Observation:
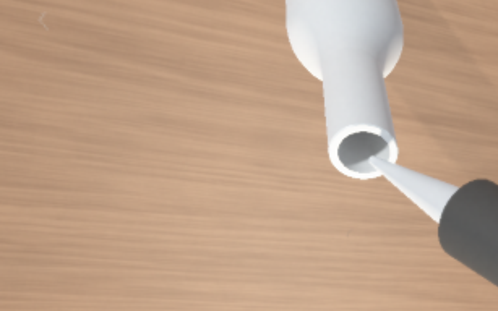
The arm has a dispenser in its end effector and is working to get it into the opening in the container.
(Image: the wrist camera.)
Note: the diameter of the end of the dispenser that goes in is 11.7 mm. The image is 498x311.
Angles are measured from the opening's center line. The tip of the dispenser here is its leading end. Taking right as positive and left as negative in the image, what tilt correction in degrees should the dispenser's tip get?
31°
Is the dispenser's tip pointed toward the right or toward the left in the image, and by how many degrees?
Toward the left, 31°
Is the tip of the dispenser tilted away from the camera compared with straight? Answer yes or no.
yes
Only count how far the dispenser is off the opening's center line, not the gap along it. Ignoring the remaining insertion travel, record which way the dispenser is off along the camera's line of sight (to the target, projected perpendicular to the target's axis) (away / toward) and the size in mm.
Away, 1.9 mm
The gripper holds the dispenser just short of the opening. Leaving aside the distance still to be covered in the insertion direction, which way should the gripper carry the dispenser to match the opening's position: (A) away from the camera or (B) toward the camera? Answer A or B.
B
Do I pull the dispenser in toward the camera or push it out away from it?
Pull it in toward the camera, 1.9 mm.
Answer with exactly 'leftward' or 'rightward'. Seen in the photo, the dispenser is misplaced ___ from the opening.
rightward
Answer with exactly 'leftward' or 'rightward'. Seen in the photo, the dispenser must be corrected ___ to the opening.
leftward
